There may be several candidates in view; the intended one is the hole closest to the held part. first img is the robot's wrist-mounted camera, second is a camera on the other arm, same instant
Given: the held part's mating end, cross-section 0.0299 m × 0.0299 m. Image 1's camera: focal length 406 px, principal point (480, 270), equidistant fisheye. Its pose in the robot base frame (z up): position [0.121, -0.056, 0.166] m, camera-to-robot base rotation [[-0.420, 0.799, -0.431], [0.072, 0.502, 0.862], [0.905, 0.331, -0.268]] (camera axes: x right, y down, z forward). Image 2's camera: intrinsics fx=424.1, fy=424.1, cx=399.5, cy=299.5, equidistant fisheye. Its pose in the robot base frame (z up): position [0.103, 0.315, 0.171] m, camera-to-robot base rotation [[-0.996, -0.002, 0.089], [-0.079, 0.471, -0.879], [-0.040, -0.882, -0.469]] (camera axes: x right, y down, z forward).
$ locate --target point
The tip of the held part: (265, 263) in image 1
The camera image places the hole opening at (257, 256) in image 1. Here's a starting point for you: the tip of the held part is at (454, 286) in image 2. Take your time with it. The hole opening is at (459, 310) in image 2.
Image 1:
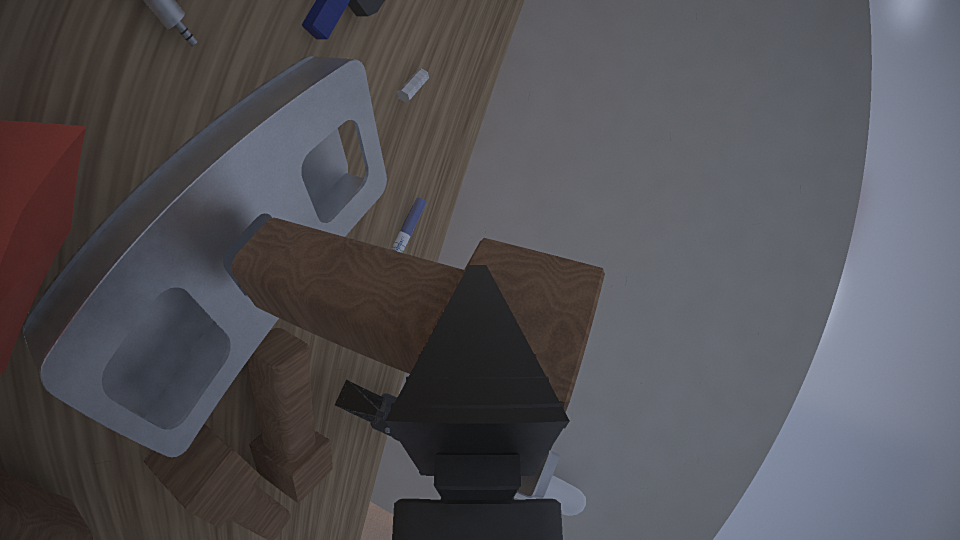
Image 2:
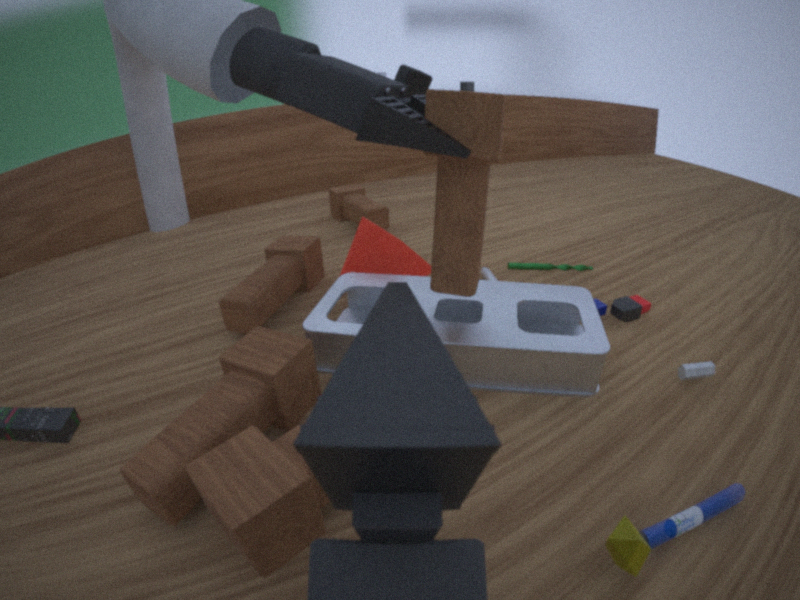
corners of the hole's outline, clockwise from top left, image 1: (266, 207), (291, 253), (250, 302), (217, 259)
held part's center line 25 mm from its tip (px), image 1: (309, 279)
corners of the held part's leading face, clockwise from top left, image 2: (438, 276), (477, 281), (473, 297), (430, 291)
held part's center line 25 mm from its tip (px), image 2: (457, 250)
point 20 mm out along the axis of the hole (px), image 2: (459, 282)
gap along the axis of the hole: 13.8 mm
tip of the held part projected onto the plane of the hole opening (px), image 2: (454, 304)
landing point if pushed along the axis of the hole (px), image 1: (245, 252)
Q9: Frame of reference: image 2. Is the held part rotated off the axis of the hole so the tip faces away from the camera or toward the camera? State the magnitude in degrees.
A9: 2.9 degrees toward
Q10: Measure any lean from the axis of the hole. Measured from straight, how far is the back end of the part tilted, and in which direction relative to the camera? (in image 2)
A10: 2.9°, away from the camera
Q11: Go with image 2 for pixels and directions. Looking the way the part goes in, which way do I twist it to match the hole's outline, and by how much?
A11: Counterclockwise, 2.5°
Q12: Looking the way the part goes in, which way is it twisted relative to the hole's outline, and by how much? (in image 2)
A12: Clockwise, 2.5°
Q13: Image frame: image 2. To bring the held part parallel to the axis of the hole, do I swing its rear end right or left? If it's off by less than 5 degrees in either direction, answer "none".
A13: none
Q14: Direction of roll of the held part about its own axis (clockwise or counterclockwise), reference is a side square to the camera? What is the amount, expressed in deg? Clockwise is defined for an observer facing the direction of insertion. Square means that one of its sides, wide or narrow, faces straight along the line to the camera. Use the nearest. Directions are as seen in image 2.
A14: 6.3 degrees clockwise
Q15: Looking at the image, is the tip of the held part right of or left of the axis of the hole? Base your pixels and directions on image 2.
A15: left
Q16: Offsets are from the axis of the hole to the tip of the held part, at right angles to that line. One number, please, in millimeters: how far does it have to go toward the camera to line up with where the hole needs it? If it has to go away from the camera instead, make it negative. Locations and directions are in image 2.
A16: +7.2 mm
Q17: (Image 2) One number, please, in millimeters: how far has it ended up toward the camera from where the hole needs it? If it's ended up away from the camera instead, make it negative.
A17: -7.2 mm
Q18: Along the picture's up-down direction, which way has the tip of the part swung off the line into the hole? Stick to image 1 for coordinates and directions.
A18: Downward
